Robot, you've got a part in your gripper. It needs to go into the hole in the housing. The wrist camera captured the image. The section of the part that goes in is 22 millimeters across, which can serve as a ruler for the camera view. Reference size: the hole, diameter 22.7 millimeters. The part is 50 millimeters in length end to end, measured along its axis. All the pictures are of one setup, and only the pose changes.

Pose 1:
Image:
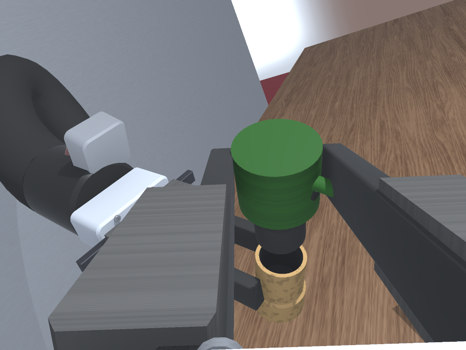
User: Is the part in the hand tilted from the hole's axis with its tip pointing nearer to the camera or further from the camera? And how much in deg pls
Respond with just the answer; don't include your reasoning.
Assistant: 3° further

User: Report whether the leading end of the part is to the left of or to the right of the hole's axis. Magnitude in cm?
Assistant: 0.1 cm left

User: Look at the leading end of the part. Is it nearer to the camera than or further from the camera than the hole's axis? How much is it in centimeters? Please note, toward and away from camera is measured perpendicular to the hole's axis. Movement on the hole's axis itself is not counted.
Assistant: 1.3 cm nearer

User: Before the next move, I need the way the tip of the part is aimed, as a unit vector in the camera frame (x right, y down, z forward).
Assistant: [0.11, 0.73, 0.68]

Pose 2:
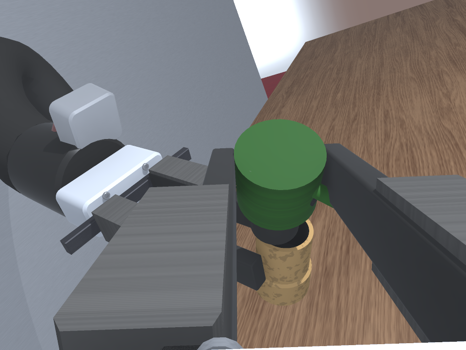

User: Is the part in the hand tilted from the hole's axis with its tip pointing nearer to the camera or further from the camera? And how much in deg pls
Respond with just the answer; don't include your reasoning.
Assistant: 13° further

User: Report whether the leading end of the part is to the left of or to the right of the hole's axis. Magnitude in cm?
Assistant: 0.5 cm left

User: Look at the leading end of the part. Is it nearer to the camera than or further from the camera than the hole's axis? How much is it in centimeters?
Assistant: 0.2 cm nearer

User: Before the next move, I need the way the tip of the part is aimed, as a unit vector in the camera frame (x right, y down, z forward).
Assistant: [0.05, 0.60, 0.80]

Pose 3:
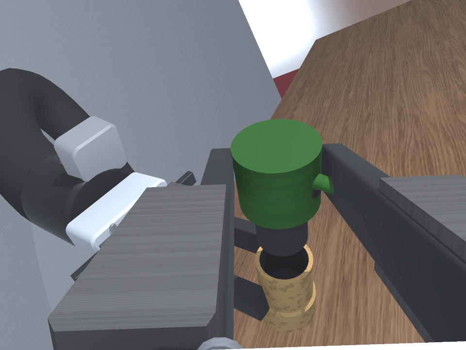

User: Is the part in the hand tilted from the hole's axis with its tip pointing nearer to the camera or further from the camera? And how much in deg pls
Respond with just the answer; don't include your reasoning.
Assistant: 0°

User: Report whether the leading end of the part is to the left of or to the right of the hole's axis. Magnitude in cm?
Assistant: 0.0 cm

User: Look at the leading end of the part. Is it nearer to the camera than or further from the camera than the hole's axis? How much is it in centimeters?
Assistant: 0.0 cm

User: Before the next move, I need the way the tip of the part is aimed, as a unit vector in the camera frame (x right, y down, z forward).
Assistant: [0.13, 0.76, 0.64]
